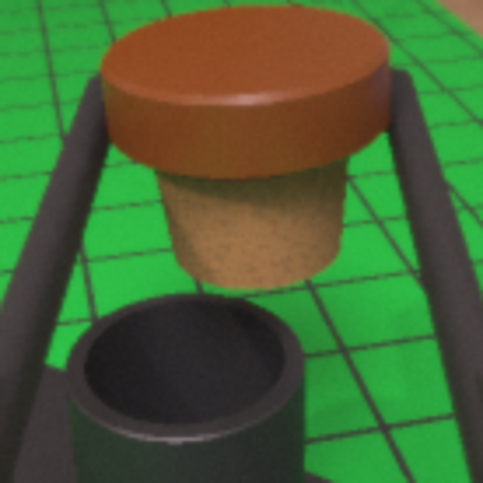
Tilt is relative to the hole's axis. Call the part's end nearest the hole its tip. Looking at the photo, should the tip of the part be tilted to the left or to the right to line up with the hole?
To the left.

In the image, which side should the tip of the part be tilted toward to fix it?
Left

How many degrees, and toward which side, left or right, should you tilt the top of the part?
2.2 degrees, right

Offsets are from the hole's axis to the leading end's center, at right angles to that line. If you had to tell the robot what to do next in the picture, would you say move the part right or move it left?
I'd say move it left.

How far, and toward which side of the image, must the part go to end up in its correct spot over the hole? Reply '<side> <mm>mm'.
left 12mm

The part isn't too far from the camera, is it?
Yes, it is.

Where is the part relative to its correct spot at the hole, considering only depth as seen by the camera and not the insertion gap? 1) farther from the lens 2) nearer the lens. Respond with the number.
1
